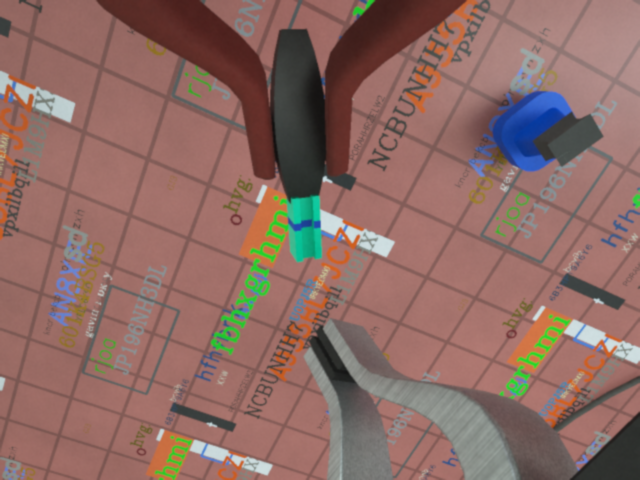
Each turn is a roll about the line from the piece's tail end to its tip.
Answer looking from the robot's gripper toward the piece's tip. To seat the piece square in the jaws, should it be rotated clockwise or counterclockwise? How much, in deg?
Clockwise, 14.3°
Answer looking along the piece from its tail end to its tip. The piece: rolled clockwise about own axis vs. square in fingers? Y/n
No
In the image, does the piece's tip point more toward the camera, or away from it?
Away
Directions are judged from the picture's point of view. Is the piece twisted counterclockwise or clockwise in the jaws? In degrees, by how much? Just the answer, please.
Counterclockwise, 14.3°
